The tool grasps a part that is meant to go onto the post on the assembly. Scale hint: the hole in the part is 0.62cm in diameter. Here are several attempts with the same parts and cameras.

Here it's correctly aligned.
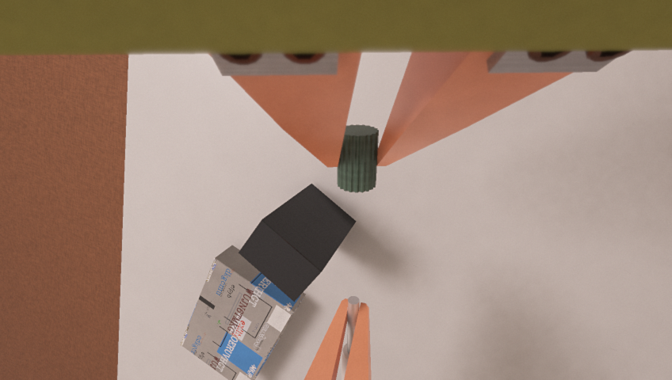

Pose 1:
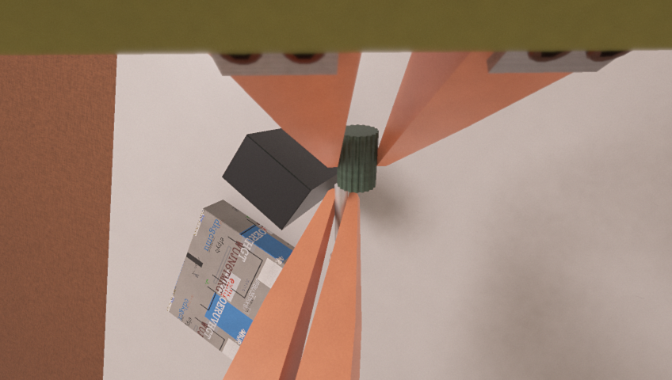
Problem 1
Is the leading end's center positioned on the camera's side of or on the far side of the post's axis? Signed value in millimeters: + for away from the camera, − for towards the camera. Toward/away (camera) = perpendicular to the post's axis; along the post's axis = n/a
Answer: -5
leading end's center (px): (356, 184)

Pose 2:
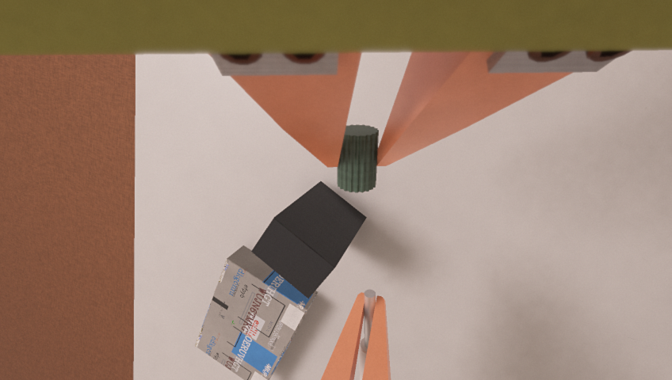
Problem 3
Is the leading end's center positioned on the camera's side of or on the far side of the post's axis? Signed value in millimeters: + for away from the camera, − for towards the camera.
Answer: -2
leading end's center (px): (356, 184)

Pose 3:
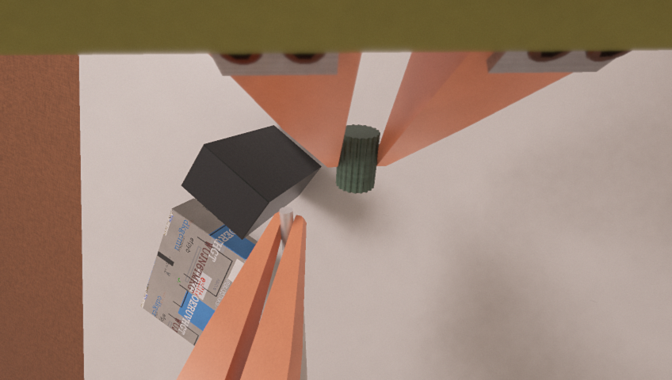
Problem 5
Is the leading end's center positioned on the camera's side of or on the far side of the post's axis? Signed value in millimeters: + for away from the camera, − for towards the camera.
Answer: 0
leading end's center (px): (355, 184)

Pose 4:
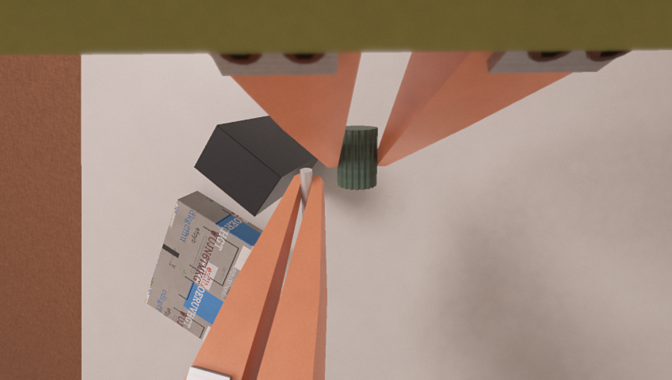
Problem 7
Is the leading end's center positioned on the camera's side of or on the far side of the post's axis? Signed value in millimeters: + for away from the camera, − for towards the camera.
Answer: -20
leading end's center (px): (357, 184)

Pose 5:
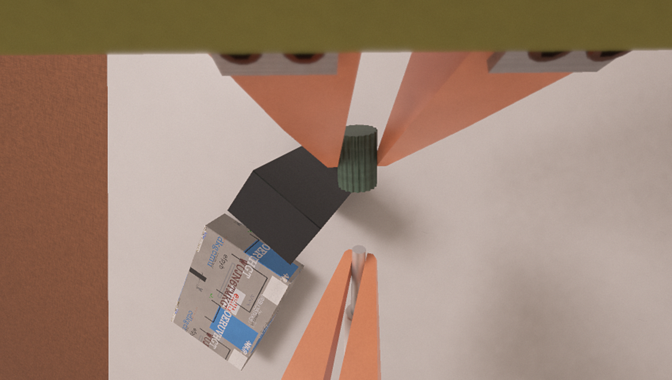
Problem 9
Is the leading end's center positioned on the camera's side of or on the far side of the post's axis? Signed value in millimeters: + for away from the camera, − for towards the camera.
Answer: +12
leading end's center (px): (357, 184)
